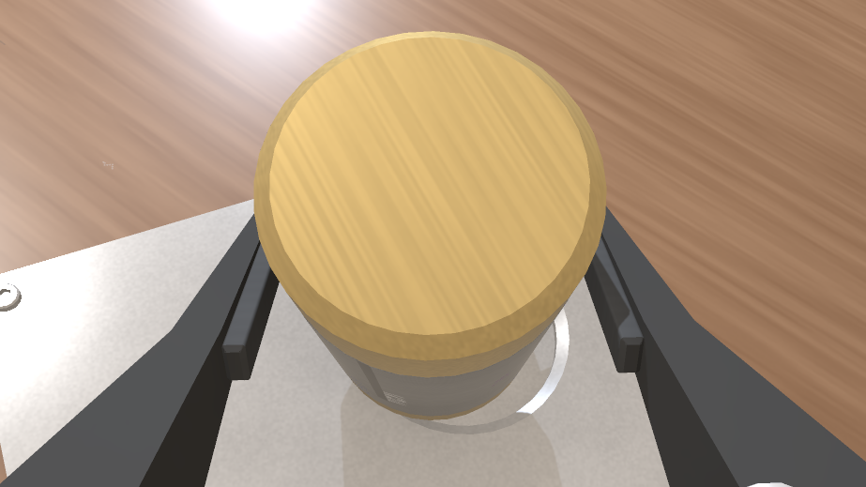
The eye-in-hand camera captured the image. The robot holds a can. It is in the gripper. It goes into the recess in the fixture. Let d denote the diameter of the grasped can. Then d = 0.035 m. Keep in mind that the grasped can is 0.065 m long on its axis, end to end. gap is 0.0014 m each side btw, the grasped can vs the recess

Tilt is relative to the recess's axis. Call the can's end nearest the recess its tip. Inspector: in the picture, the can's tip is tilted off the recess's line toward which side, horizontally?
Right
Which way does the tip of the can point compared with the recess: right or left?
Right
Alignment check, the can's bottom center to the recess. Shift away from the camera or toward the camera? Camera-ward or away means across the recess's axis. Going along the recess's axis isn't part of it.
away
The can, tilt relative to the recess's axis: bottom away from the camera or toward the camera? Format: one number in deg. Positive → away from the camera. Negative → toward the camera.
15
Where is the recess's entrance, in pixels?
(459, 325)
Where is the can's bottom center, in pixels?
(432, 320)
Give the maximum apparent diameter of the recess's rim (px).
202 px
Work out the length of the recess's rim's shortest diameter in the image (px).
180 px
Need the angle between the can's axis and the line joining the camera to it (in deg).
12 deg
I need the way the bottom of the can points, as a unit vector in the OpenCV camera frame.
[0.01, 0.29, 0.96]
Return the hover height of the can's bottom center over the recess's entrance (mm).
7 mm
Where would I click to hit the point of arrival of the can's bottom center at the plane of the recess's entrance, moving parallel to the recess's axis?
(427, 337)
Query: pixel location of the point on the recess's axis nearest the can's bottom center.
(465, 307)
